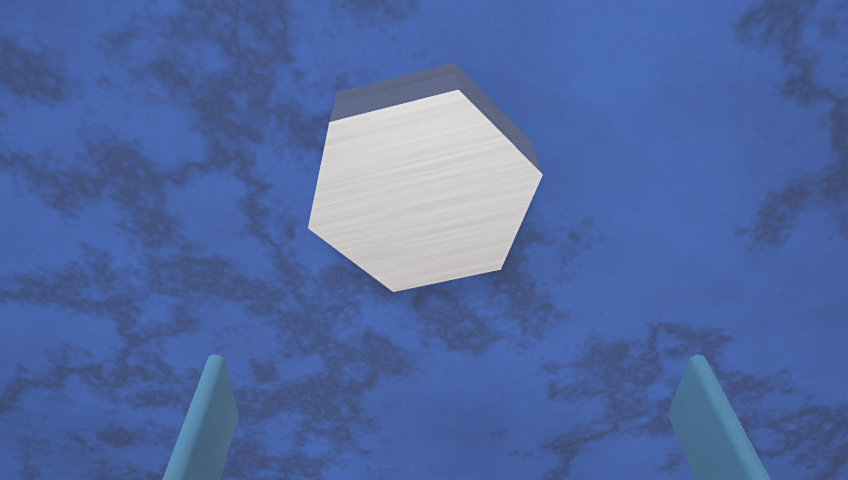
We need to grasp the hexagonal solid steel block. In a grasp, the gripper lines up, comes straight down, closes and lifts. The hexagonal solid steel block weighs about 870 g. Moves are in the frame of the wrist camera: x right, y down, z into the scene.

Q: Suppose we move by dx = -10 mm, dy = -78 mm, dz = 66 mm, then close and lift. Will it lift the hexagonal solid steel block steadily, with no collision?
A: No

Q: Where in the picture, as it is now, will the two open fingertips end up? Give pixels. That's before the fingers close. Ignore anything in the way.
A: [266, 92] and [561, 94]

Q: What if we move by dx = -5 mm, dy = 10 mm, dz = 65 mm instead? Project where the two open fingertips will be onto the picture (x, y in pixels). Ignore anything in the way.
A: [281, 367] and [577, 366]

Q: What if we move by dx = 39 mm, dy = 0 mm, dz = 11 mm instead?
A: [418, 373] and [823, 373]

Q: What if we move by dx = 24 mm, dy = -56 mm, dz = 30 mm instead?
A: [360, 144] and [718, 147]

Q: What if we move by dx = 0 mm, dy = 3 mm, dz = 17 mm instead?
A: [253, 381] and [645, 381]

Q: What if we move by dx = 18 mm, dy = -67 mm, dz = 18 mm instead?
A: [329, 92] and [716, 96]

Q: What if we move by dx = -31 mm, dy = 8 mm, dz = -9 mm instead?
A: [59, 438] and [539, 437]
